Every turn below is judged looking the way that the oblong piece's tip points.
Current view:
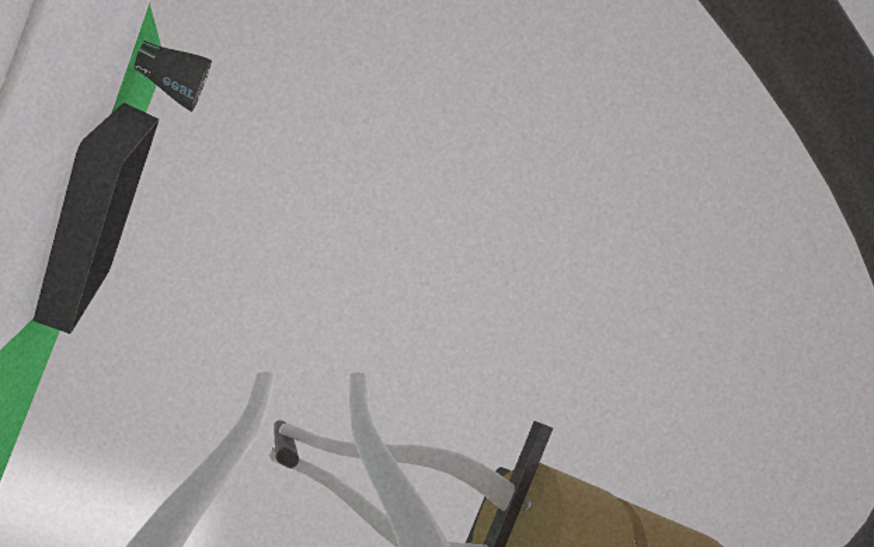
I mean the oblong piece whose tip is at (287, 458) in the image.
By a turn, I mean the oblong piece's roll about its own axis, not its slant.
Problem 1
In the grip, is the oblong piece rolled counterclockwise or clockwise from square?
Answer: counterclockwise
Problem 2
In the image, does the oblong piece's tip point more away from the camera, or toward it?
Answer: toward
